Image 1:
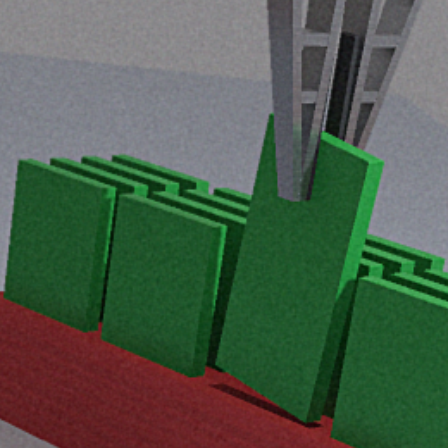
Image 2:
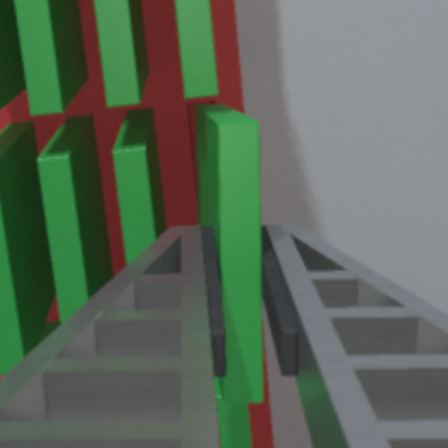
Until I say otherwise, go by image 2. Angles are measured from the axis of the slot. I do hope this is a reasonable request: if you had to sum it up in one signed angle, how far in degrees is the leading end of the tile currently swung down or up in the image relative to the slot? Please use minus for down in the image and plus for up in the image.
-7°
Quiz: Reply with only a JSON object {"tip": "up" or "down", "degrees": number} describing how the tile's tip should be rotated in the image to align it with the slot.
{"tip": "up", "degrees": 7}
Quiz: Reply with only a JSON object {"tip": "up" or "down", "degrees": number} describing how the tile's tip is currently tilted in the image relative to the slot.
{"tip": "down", "degrees": 7}
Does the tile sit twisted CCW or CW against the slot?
It sits twisted 5° CW.
